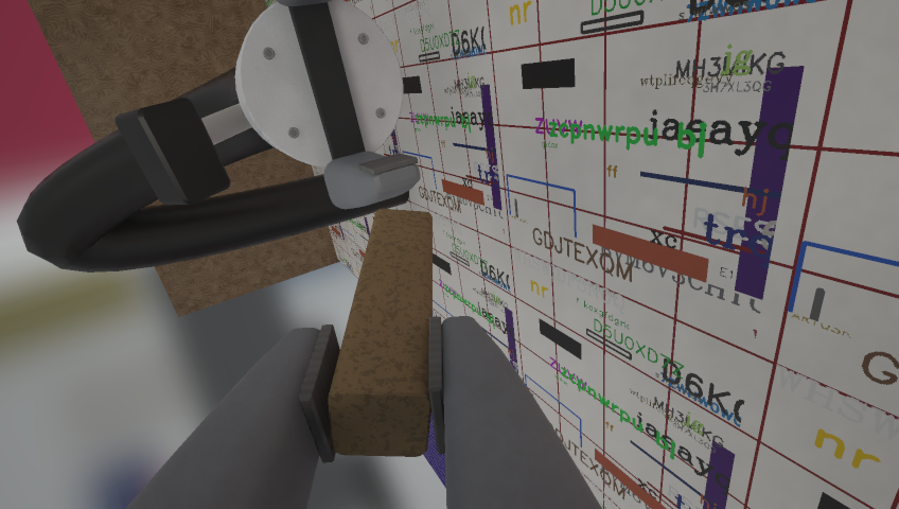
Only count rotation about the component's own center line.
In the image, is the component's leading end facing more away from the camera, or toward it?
away
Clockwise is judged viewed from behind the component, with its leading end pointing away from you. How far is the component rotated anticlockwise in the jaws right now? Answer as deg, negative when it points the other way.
-9
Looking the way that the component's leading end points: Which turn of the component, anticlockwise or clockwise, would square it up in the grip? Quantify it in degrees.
anticlockwise, 9 degrees
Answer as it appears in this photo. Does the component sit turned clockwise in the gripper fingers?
yes
